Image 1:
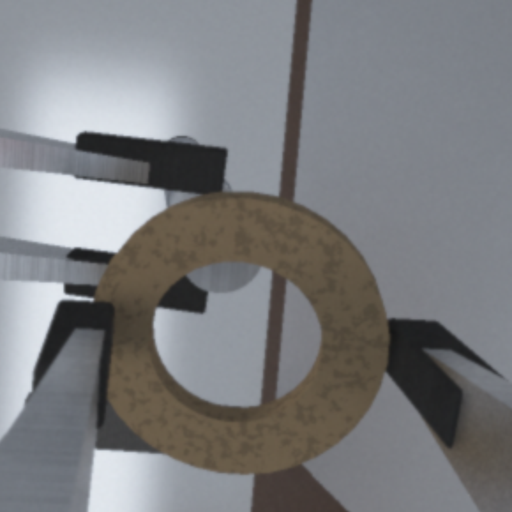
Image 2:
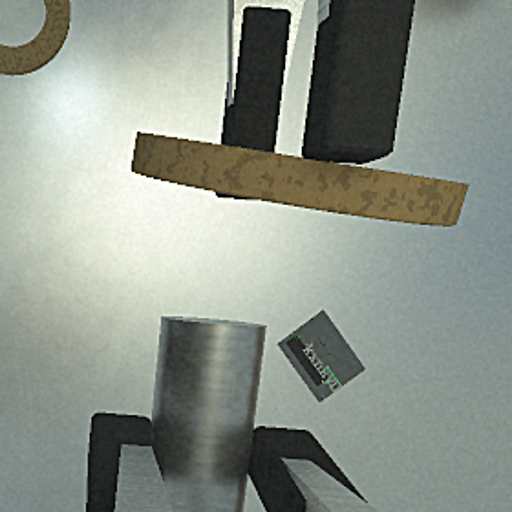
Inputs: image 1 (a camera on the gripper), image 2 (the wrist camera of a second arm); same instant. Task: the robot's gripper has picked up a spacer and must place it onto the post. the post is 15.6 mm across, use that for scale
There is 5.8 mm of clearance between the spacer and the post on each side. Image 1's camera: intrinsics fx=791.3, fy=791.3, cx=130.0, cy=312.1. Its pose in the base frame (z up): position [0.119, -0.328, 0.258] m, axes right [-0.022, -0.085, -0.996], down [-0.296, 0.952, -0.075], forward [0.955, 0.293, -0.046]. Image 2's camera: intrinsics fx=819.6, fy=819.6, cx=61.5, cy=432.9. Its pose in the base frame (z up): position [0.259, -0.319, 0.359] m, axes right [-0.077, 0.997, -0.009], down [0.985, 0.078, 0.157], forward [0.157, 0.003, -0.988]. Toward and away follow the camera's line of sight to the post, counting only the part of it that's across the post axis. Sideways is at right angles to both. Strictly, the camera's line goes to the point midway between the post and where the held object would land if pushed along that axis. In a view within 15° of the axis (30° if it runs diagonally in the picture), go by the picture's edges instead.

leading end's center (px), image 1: [235, 332]
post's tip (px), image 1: [222, 252]
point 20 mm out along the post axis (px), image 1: [234, 280]
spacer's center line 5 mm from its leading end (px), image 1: [233, 343]
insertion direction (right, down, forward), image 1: [0.01, -0.29, 0.96]
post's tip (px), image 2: [213, 321]
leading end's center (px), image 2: [287, 195]
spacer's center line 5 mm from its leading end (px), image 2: [295, 160]
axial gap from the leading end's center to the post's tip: 18.9 mm
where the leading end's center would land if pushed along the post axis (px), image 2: [270, 325]
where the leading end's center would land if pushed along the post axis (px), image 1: [224, 300]
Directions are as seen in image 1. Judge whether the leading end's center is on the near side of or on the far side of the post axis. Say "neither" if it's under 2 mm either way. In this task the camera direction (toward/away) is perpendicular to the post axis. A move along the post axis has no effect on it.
far side
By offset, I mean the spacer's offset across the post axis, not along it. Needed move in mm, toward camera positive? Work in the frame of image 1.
8.7 mm
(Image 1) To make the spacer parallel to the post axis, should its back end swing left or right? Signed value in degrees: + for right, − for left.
+11
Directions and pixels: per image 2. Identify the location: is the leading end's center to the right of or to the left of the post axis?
right
